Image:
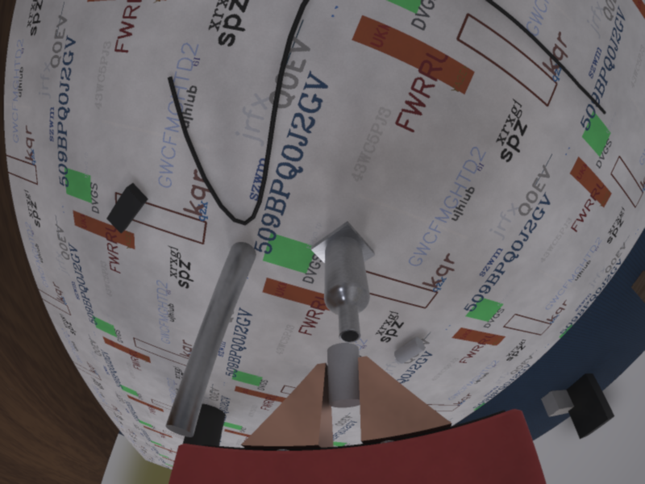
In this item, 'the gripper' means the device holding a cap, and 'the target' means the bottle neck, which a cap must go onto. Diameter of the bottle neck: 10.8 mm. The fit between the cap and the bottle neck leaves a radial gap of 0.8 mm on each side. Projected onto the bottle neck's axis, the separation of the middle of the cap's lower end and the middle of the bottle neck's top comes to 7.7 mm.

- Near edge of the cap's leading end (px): (342, 342)

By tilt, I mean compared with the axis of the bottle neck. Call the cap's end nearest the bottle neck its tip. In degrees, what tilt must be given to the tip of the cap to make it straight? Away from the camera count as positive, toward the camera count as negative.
+11°
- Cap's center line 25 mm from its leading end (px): (346, 399)
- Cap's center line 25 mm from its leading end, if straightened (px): (344, 395)
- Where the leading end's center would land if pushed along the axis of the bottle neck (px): (342, 337)
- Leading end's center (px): (342, 349)
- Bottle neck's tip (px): (349, 336)
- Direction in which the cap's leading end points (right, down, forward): [-0.02, -0.68, 0.73]
